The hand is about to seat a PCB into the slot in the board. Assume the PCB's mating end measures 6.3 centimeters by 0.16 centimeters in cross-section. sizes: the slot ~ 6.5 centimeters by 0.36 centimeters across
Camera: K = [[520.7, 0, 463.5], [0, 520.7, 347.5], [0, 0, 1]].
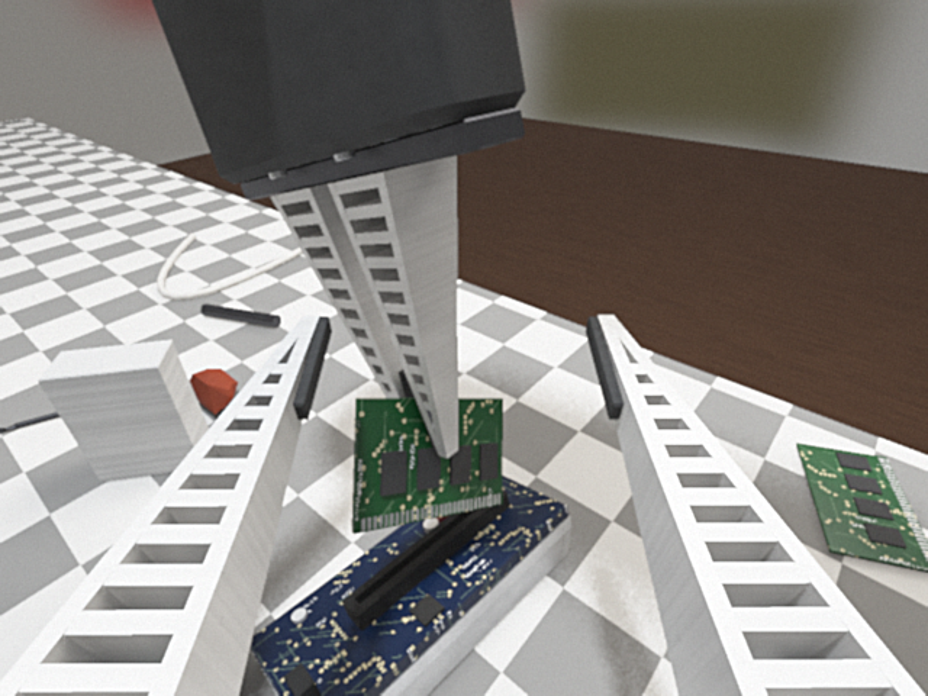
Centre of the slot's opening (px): (431, 541)
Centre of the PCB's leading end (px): (436, 517)
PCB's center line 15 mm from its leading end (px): (436, 470)
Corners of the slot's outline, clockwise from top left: (353, 598), (489, 490), (496, 493), (359, 604)
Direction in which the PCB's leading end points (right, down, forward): [-0.01, 1.00, -0.08]
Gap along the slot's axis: 20 mm
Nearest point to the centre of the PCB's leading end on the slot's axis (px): (417, 497)
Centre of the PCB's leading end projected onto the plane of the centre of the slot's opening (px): (450, 562)

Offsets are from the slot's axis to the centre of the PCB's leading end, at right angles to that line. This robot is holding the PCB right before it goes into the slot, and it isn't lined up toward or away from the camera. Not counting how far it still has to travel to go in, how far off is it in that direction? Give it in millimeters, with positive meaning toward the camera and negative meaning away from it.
+13 mm

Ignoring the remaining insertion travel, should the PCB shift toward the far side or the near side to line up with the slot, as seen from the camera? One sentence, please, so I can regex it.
It should shift toward the far side.

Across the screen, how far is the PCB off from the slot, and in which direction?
4 mm to the right

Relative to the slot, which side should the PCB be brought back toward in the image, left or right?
Left

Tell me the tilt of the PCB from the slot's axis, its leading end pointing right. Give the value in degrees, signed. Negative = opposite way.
-19

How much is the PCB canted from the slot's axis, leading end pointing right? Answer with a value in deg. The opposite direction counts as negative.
-19

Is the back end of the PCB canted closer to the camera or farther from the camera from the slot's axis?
Farther

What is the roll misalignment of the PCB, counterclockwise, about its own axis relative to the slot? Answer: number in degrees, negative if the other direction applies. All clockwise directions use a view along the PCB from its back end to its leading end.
5
